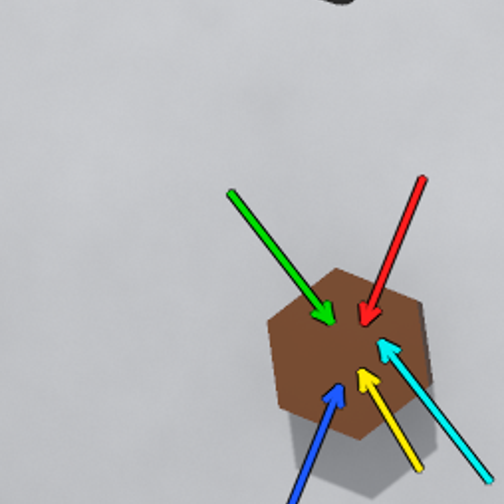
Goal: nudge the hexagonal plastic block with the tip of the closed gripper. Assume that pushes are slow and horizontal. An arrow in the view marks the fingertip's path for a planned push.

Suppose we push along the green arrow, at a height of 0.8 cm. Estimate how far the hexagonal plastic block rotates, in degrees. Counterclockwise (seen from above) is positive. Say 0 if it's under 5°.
0
